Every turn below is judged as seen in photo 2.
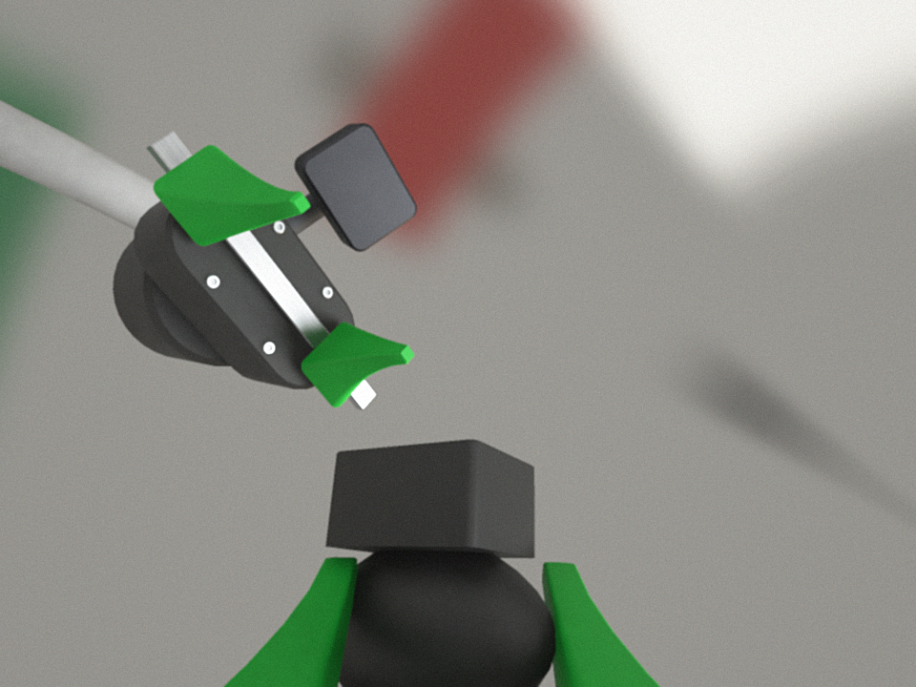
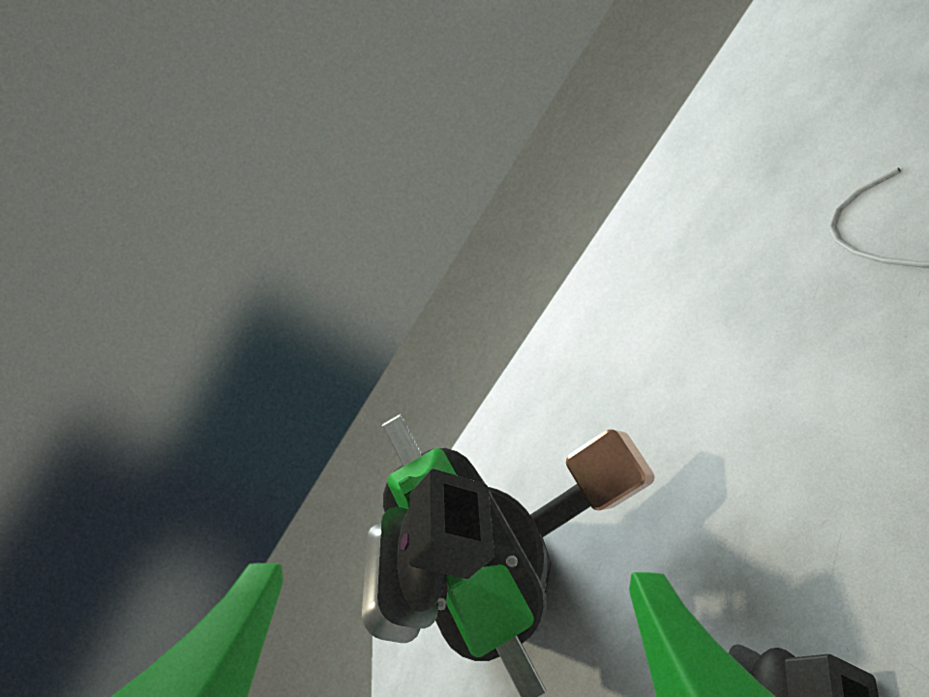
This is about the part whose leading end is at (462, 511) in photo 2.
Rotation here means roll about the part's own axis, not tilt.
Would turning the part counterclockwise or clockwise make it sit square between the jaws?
counterclockwise

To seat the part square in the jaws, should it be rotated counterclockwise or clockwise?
counterclockwise
